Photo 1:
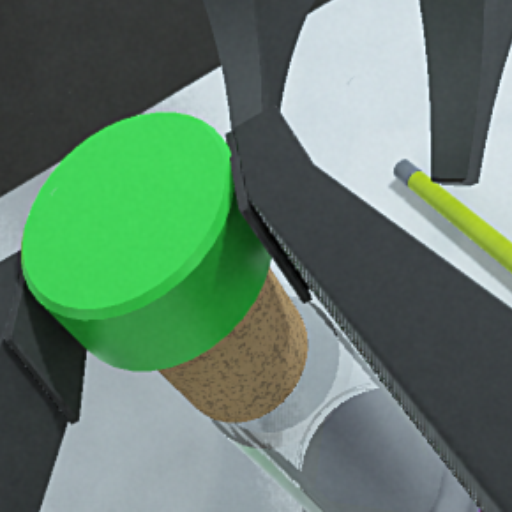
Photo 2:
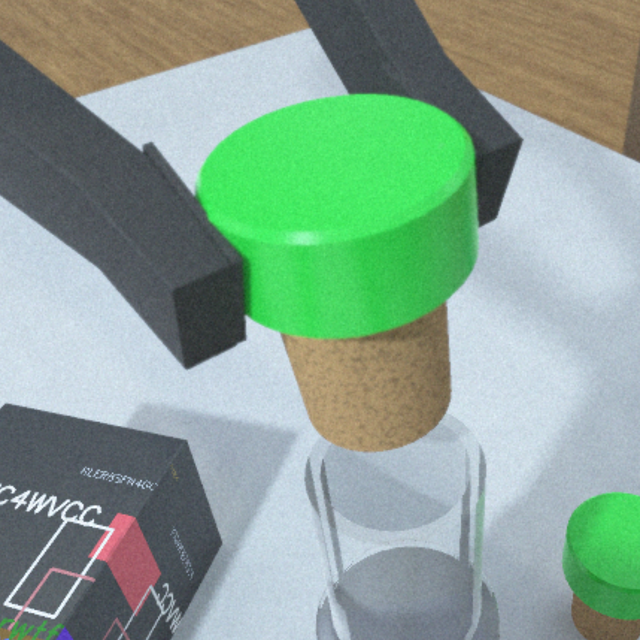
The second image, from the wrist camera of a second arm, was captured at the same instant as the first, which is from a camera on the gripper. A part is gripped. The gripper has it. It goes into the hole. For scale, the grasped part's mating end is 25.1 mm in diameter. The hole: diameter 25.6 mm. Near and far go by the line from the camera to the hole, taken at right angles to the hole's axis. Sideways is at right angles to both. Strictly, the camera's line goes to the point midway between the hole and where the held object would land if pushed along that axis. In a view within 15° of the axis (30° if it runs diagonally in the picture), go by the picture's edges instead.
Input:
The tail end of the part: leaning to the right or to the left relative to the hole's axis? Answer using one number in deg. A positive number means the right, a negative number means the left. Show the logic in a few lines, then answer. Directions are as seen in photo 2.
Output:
Tip at (379, 394)
30 mm back along its center line: (349, 244)
If it were straight, that would be at (364, 241)
The difference has a component of 14.9 px to the left
At about 7.32 px/mm, that's 14.9 / 7.32 = 2.0 mm
Its tail end leans asin(2.0 / 30) = 4° that way, so its tip points to the right
=> -4
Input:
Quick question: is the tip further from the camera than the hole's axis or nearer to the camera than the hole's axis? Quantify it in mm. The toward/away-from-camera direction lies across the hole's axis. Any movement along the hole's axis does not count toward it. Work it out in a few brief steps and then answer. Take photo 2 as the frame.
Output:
Photo 2: tip at (379, 394), hole at (395, 467)
Photo 1: tip at (241, 351), hole at (273, 360)
Let g be the gap along the axis, d the offset away from photo 2's camera, and s the offset to the right in photo 2
s ≈ -1.7 mm
In photo 2 it looks 11.9 mm out along the axis: 0.63 g + 0.77 d + 0.01 s = 11.9
In photo 1 it looks 4.6 mm out along the axis: 0.6 g - 0.45 d + 0.66 s = 4.6
Solving: g = 13.1 mm, d = 4.8 mm
=> further, 4.8 mm
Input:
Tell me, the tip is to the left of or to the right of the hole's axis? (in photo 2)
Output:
left
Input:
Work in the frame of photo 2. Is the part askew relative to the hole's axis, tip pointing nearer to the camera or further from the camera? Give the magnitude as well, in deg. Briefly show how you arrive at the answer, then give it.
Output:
Tip at (379, 394)
30 mm back along its center line: (349, 244)
If it were straight, that would be at (364, 241)
The difference has a component of 1.8 px nearer to the camera
At about 4.13 px/mm, that's 1.8 / 4.13 = 0.4 mm
Its tail end leans asin(0.4 / 30) = 1° that way, so its tip points further from the camera
=> further, 1°
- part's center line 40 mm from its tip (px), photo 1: (132, 217)
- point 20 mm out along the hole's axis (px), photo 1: (221, 304)
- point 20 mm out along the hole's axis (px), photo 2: (388, 383)
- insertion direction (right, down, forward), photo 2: [0.03, 0.75, 0.67]
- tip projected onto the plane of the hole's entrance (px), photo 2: (383, 447)
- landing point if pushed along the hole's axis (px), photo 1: (275, 387)
